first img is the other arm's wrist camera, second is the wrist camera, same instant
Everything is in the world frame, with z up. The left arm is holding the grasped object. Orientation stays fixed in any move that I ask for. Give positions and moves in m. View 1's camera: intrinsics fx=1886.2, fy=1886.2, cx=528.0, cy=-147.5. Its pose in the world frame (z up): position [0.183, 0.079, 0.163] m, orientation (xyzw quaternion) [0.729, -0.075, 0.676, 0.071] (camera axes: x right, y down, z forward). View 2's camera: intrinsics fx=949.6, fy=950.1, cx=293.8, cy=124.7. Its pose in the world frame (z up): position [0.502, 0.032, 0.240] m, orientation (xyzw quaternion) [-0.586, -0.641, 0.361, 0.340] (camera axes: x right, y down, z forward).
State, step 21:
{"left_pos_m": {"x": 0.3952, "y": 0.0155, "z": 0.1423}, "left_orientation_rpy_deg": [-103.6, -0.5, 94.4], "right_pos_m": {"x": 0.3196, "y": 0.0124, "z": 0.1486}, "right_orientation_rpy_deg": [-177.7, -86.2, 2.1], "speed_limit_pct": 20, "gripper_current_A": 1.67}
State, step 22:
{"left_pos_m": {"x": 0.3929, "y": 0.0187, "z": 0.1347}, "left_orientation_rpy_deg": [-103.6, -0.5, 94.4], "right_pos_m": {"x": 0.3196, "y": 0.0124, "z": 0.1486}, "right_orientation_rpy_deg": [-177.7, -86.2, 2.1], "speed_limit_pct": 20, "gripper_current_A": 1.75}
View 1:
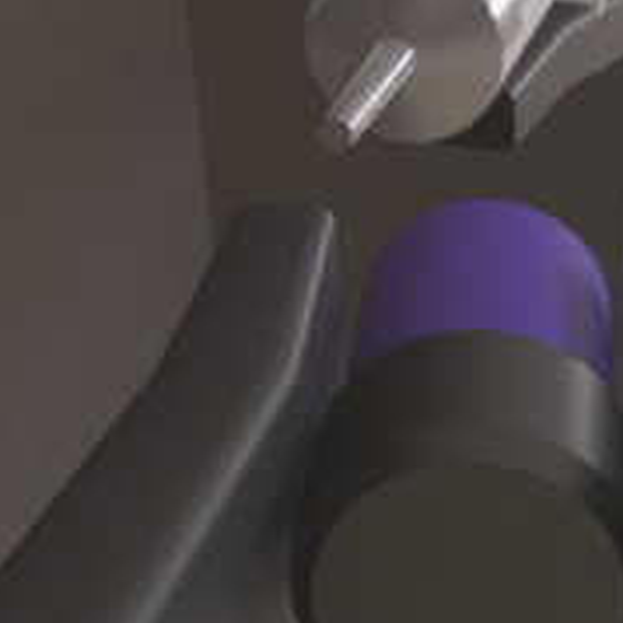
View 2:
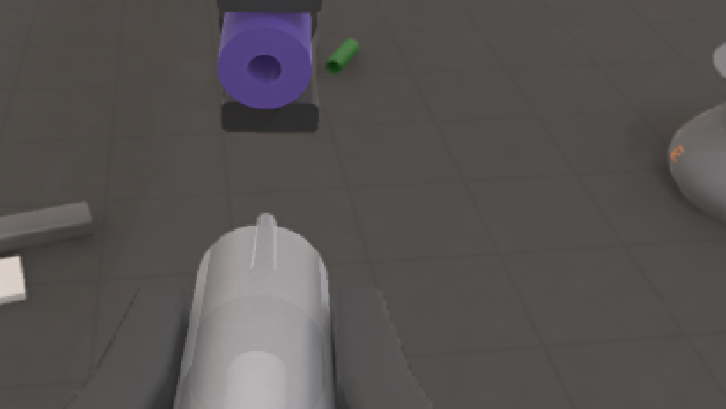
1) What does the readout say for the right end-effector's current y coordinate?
0.0124 m
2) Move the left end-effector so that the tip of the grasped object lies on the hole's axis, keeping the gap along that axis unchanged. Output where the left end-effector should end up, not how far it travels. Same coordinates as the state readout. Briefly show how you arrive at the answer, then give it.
Now at {"x": 0.3929, "y": 0.0187, "z": 0.1347}
Move by {"x": 0.0011, "y": -0.0012, "z": 0.0154}
x: 0.3929 + 0.0011 = 0.3940
y: 0.0187 - 0.0012 = 0.0175
z: 0.1347 + 0.0154 = 0.1501
Final answer: {"x": 0.3940, "y": 0.0175, "z": 0.1501}
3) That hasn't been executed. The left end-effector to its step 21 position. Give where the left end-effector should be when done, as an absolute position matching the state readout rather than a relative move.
{"x": 0.3952, "y": 0.0155, "z": 0.1423}
